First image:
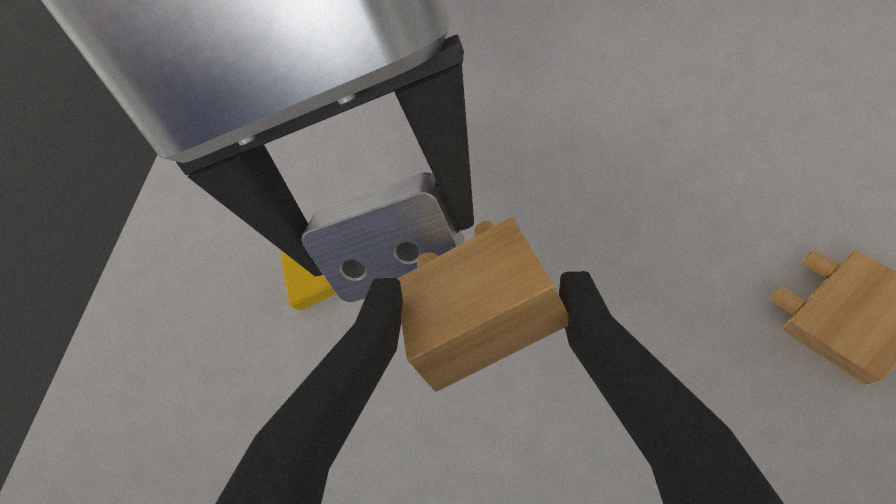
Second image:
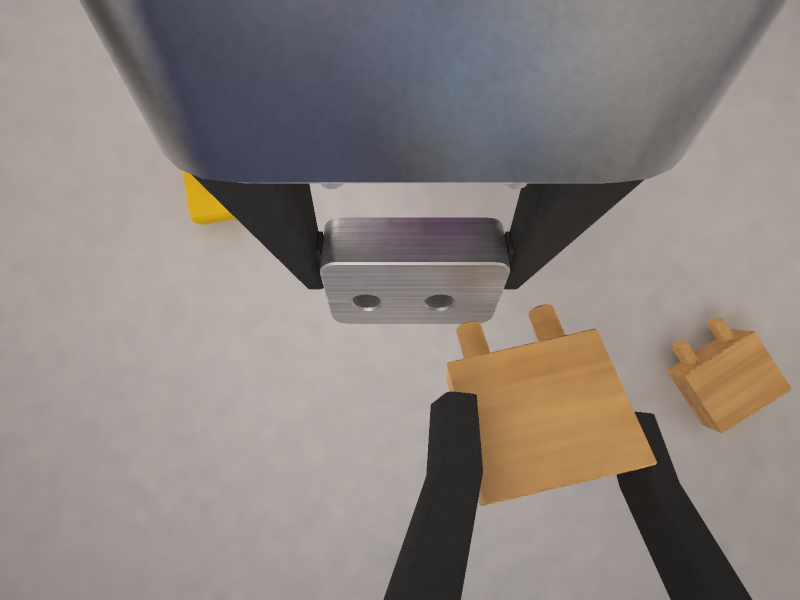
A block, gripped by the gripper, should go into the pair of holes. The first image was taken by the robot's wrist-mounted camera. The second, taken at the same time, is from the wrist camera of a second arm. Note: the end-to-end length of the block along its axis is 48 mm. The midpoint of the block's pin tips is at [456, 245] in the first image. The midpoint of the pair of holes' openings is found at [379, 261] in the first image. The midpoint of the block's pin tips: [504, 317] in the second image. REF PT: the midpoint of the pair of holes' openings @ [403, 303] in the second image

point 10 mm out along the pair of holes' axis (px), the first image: [375, 278]
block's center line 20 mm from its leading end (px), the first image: [468, 279]
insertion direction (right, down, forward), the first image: [0.03, -0.57, 0.82]
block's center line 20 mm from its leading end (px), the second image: [526, 380]
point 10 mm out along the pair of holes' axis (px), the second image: [403, 332]
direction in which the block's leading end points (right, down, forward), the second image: [-0.20, -0.87, 0.46]
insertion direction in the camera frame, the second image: [0.00, -0.86, 0.51]
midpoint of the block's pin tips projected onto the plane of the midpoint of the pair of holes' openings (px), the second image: [502, 302]
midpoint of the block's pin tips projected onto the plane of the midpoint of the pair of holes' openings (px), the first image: [456, 237]
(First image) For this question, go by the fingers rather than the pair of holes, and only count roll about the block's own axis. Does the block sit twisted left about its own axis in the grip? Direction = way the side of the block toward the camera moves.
yes
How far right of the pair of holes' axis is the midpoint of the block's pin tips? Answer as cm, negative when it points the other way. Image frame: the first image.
2.61
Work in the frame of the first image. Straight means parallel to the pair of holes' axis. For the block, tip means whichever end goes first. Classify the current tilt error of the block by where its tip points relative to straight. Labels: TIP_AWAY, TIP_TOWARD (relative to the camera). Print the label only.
TIP_AWAY
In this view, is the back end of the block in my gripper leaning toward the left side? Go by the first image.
No
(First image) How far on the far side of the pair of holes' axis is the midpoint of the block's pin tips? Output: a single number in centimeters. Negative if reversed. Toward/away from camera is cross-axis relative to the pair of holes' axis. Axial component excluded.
-1.56
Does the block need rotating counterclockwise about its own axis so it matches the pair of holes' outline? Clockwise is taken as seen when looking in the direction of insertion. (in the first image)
no
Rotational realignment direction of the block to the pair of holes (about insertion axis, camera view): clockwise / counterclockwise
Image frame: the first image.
clockwise
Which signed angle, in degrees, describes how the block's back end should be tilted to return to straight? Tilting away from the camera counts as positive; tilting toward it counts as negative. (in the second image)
-4.7°
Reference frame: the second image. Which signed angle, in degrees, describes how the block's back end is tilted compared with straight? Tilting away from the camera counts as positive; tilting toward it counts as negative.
+4.7°
